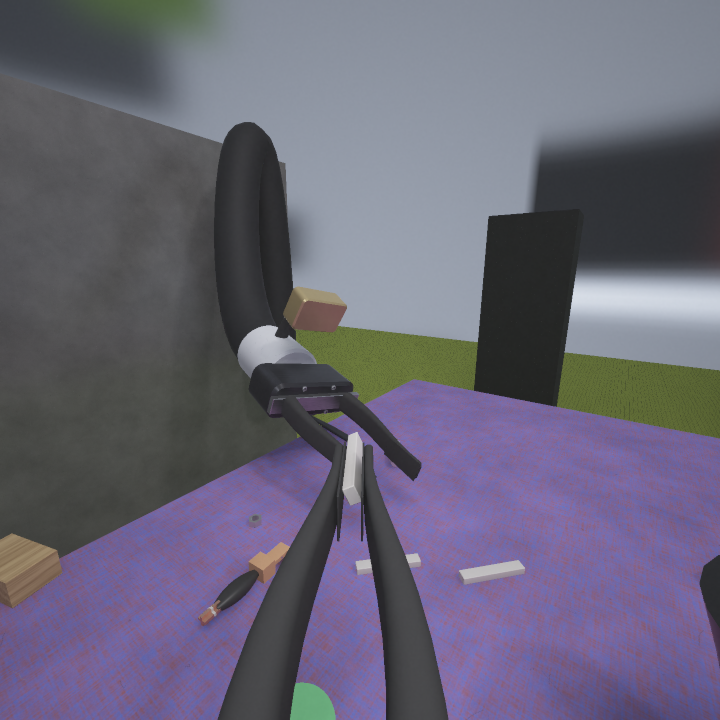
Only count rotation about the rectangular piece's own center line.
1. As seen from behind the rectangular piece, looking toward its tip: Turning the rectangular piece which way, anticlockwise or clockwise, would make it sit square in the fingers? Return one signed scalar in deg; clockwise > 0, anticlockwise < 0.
24
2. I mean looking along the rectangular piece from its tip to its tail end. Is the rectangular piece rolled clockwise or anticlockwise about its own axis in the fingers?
Clockwise
